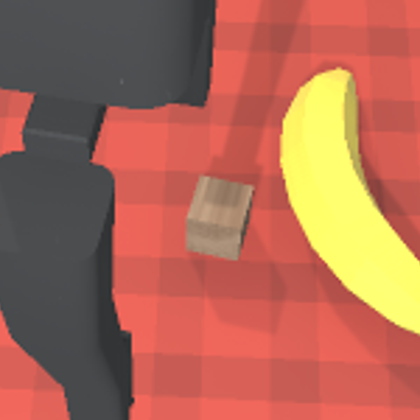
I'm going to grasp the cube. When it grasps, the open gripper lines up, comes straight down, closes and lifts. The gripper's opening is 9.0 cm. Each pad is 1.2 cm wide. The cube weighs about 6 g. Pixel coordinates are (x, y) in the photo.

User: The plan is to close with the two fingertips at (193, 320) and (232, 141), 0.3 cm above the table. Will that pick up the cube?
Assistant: Yes.
